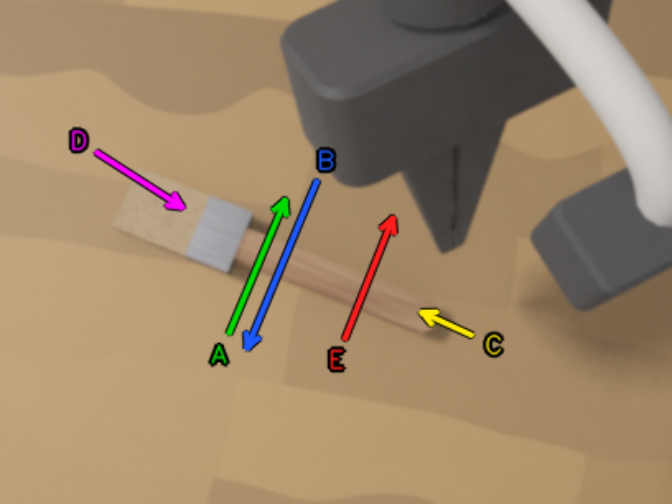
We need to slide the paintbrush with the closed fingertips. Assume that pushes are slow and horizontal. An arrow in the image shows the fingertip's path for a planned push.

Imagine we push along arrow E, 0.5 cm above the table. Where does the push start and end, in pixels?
From [344, 338] to [392, 218]

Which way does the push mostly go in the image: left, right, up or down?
up

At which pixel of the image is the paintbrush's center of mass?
[253, 249]

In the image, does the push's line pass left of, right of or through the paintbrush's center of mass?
Right of it

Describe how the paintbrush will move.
It slides, and turns counterclockwise by about 30° (seen from above).
